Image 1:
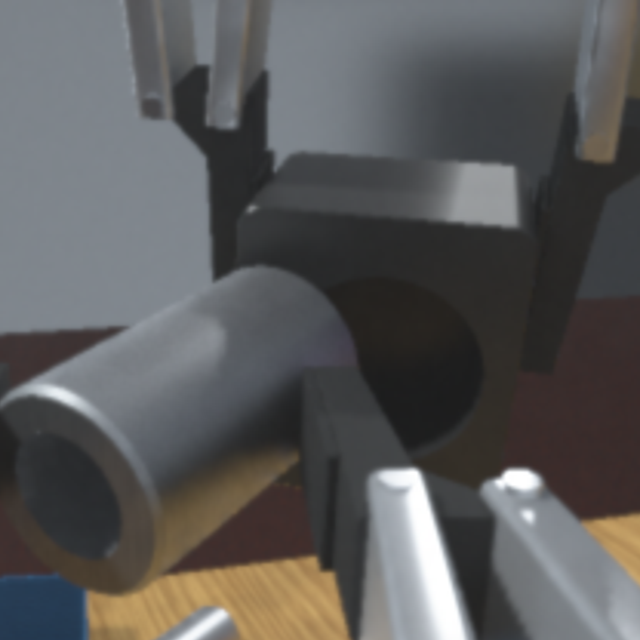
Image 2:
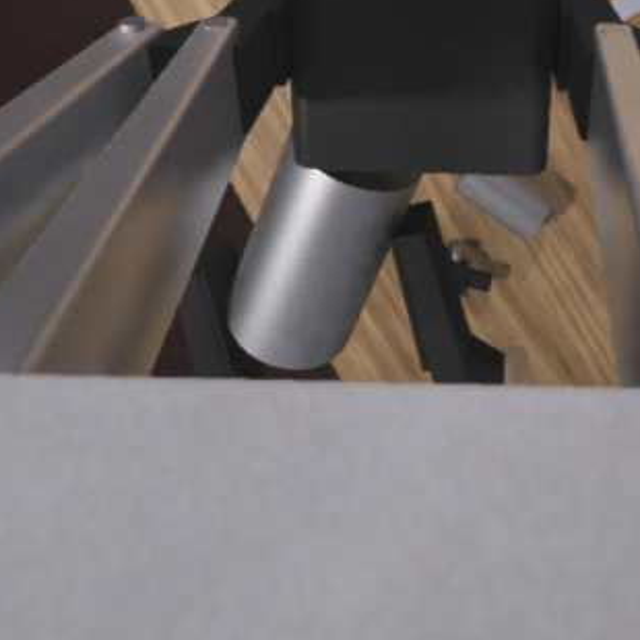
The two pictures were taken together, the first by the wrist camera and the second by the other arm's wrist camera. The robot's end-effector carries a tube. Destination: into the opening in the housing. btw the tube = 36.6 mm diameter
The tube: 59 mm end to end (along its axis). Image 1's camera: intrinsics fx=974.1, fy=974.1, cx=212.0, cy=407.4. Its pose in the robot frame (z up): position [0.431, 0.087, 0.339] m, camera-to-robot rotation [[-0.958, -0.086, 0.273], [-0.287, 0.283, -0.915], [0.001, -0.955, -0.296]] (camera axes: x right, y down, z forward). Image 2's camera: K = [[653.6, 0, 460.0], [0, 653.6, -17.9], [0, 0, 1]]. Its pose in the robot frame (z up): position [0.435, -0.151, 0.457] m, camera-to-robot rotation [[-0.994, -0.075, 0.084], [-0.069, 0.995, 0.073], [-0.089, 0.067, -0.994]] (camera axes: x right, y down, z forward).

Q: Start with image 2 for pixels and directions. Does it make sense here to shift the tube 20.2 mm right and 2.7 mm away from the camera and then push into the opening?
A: No. Swing the tube's tail end 21 deg right and 4 deg towards the camera, pivoting on its leading end. Then make that move, and guide it straight in.

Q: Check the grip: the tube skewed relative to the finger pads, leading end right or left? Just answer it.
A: Right
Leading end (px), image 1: (275, 356)
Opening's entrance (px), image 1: (377, 374)
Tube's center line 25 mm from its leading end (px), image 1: (200, 407)
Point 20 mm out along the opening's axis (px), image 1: (366, 420)
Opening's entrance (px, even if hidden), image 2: (436, 108)
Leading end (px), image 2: (359, 144)
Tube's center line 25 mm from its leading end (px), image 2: (329, 219)
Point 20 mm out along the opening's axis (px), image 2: (436, 175)
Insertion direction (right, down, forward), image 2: [0.02, -0.97, -0.25]
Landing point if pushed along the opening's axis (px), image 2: (358, 115)
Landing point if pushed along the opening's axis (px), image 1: (283, 339)

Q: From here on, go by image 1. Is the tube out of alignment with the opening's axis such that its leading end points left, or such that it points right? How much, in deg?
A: 20 deg right

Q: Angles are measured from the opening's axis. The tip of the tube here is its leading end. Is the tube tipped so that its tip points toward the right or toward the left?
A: Its tip points toward the right.
